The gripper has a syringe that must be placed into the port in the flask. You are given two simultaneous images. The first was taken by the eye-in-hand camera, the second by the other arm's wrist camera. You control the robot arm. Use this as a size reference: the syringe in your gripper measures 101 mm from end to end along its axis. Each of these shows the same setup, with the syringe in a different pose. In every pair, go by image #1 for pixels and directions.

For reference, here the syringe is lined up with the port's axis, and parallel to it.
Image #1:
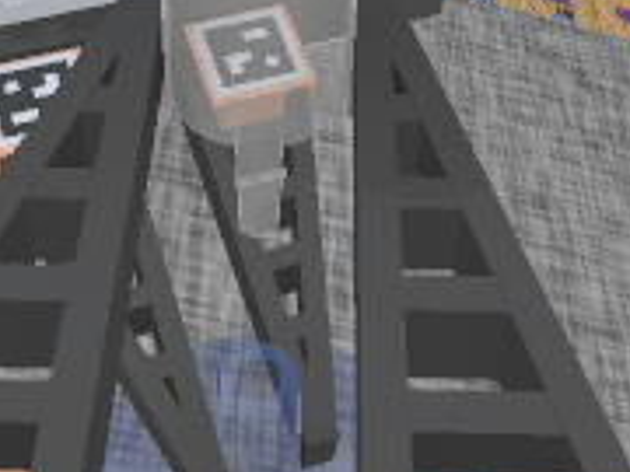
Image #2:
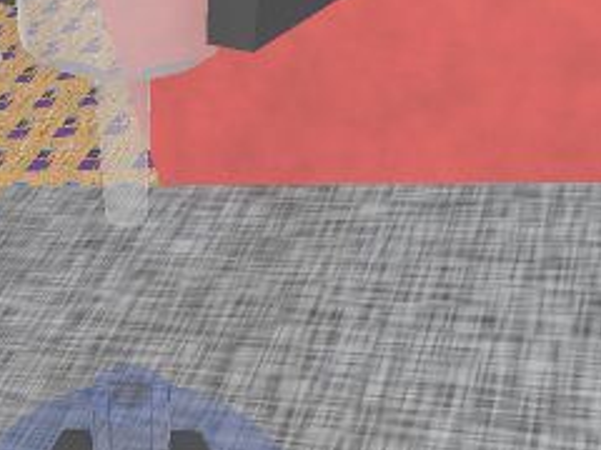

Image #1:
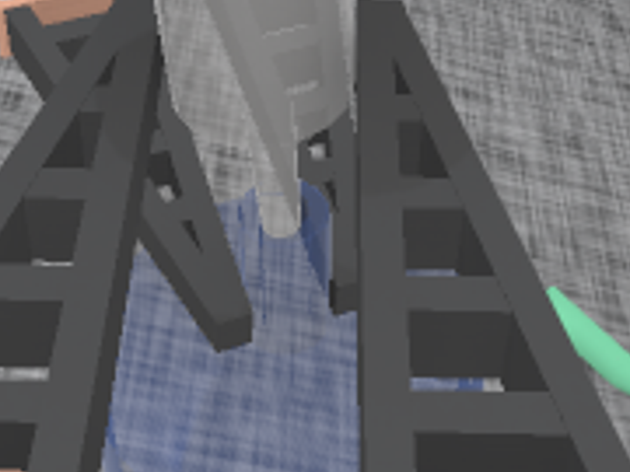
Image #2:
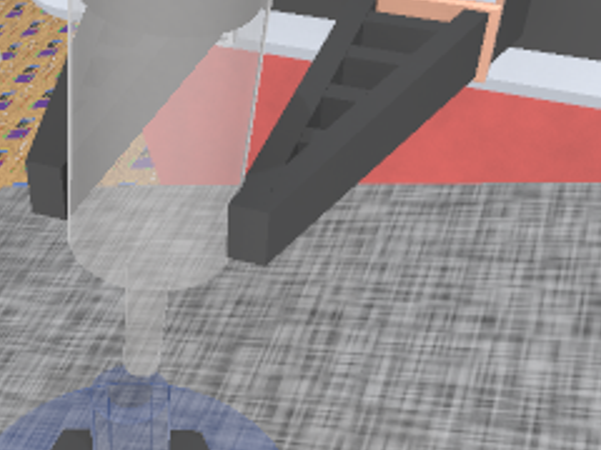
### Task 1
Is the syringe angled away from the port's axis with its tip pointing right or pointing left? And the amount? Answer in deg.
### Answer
3.7 degrees right
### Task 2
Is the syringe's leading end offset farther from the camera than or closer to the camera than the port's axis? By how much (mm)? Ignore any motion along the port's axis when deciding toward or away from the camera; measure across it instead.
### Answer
3.4 mm closer
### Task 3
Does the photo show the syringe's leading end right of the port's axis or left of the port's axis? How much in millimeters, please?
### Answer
0.3 mm left
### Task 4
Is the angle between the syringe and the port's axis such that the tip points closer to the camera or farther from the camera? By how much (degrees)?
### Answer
0.0 degrees
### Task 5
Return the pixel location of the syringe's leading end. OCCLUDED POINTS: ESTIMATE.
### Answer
(281, 222)
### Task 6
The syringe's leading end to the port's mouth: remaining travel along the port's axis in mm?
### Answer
1.8 mm

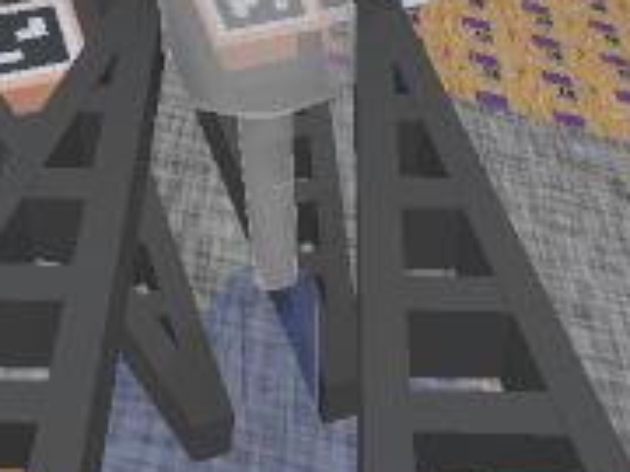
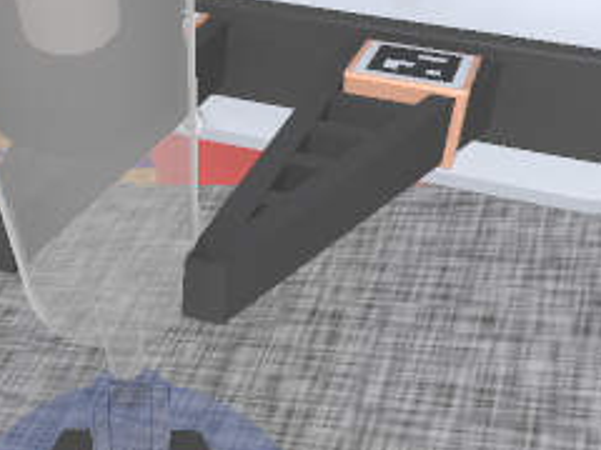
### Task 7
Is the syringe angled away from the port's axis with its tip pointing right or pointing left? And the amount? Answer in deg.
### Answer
2.5 degrees right
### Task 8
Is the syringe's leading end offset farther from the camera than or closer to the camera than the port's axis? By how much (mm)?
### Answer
1.5 mm closer
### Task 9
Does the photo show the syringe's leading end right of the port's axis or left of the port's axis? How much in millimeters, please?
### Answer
0.9 mm right
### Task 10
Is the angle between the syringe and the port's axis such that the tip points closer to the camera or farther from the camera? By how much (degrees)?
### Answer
17.0 degrees closer
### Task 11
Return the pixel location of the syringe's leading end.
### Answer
(275, 280)
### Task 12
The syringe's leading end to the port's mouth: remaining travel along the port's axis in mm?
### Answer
3.3 mm
